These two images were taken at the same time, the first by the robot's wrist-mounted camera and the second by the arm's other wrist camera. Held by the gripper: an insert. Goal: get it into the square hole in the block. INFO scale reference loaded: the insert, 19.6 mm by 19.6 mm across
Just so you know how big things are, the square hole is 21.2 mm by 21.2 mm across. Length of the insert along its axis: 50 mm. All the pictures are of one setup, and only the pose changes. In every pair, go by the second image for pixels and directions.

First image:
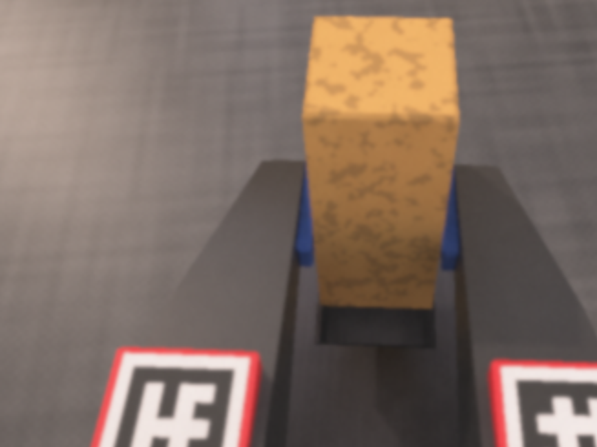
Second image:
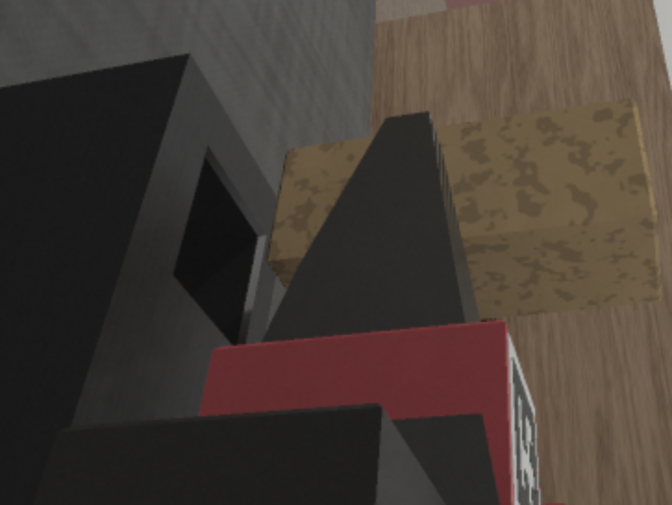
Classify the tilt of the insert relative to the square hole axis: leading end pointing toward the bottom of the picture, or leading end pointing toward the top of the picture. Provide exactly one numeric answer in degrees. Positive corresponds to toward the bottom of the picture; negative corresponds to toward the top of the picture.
0.0
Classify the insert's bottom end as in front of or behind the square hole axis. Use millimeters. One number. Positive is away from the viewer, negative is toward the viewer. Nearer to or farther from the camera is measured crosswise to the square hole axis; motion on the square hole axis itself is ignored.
0.0
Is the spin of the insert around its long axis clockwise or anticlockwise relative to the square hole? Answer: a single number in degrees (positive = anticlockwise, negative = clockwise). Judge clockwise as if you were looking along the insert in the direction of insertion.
0.0
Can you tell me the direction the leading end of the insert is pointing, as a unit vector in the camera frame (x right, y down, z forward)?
[-0.97, 0.13, 0.22]
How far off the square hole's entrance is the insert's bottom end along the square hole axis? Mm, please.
11.8 mm

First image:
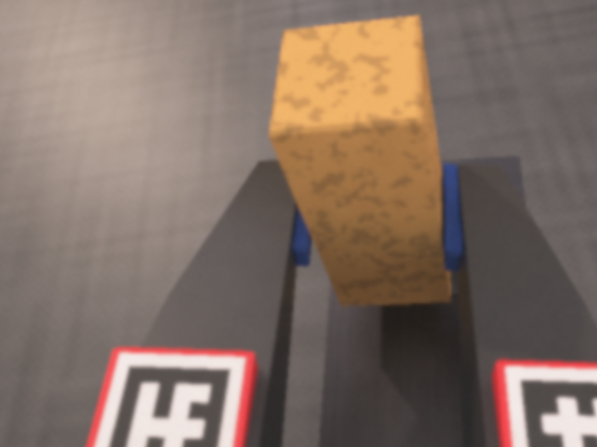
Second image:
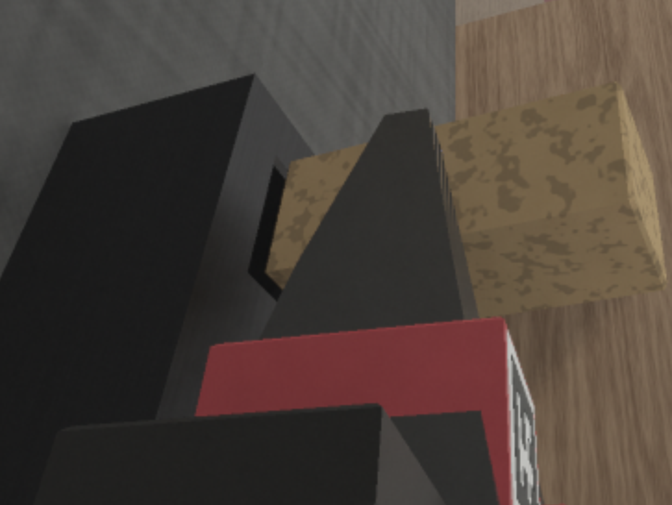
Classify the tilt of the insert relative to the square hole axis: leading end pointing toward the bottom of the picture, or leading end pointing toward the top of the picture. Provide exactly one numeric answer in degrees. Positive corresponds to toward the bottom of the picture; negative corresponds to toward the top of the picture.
+0.9
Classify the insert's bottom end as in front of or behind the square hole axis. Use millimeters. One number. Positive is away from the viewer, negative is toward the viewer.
-10.6
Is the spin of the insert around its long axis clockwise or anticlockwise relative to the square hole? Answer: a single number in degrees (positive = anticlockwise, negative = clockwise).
+0.2
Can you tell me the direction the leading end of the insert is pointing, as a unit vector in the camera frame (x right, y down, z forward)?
[-0.91, 0.21, 0.36]
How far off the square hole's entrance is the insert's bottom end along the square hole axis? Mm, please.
7.7 mm

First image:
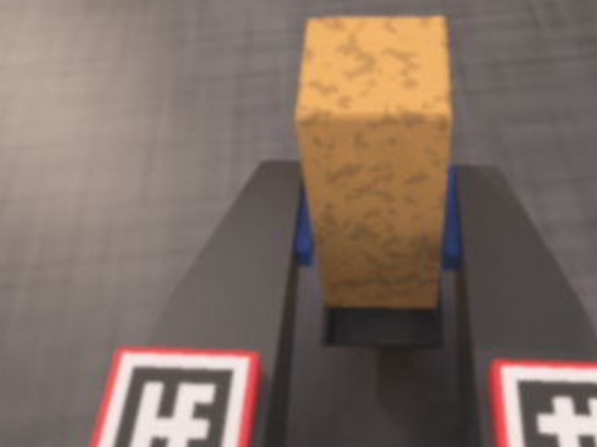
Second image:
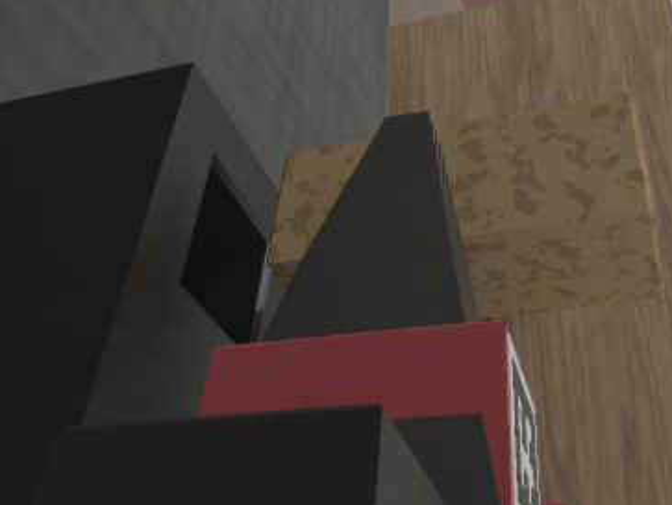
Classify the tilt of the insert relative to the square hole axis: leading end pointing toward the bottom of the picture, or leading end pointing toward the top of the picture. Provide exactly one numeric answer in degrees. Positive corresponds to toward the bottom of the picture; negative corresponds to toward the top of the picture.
-0.1
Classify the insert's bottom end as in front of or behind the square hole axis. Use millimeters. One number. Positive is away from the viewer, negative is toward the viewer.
+0.2
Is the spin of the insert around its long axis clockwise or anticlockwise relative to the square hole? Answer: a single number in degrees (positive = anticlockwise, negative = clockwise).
0.0
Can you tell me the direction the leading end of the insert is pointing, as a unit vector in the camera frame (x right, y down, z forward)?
[-0.96, 0.16, 0.24]
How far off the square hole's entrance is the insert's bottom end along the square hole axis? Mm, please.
11.0 mm
